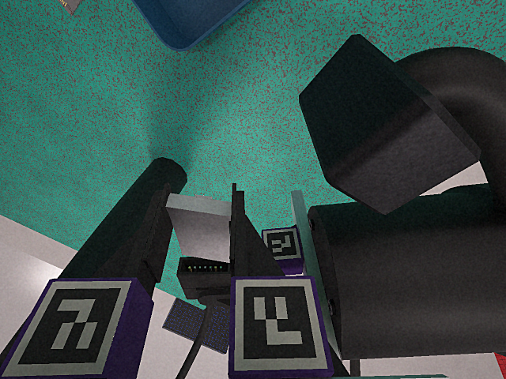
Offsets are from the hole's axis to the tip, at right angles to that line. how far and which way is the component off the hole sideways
2 mm right
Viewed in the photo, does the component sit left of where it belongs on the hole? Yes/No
No
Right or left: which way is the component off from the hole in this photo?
It's off to the right.
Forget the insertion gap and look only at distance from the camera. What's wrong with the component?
Too close to the camera.
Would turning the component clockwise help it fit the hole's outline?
No.
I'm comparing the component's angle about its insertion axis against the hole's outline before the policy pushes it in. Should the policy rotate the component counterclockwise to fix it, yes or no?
Yes.
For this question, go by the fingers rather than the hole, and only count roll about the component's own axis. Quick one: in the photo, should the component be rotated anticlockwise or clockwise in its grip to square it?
It should be rotated anticlockwise in its grip.
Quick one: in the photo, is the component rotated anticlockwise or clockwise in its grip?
It's rotated clockwise in its grip.
